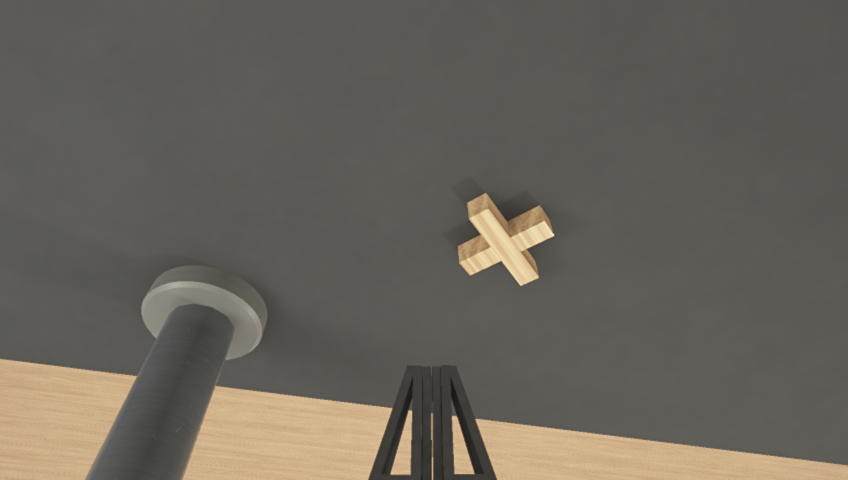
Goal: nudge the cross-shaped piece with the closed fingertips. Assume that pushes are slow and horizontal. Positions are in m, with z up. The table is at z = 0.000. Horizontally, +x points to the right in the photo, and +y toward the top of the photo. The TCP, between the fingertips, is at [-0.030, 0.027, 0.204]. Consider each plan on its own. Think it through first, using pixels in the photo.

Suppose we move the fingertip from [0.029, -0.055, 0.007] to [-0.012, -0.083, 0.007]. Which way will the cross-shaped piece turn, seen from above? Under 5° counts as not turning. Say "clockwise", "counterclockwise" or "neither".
Center of mass: [504, 241]
Path: [518, 199] to [455, 232]
Looking along the push, its line passes 0.024 m right of the center of mass.
Pushing on the right turns it counterclockwise.
Answer: counterclockwise

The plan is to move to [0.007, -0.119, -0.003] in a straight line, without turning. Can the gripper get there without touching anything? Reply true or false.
Path of the gripper's tip: [431, 374] to [477, 262]
Height above the table: 0.204 m to -0.003 m
After 0.230 m, a finger hits the cross-shaped piece at [476, 269].
Answer: false

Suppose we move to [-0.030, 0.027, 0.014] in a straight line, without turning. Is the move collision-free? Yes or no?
Path of the gripper's tip: [431, 374] to [429, 81]
Height above the table: 0.204 m to 0.014 m
Nothing is in the way.
Answer: Yes

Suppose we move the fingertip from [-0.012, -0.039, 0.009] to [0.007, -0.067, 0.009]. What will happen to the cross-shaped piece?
Center of mass: [504, 241]
Path: [457, 179] to [484, 216]
The line of the push goes through the center of mass.
That leaves almost no lever to turn it.
Answer: It slides along with almost no turn.

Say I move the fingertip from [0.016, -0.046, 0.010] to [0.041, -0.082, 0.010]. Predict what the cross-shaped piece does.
Center of mass: [504, 241]
Path: [501, 189] to [532, 234]
Looking along the push, its line passes 0.019 m left of the center of mass.
Pushing on the left turns it clockwise.
Answer: It slides, and turns clockwise by about 25° (seen from above).
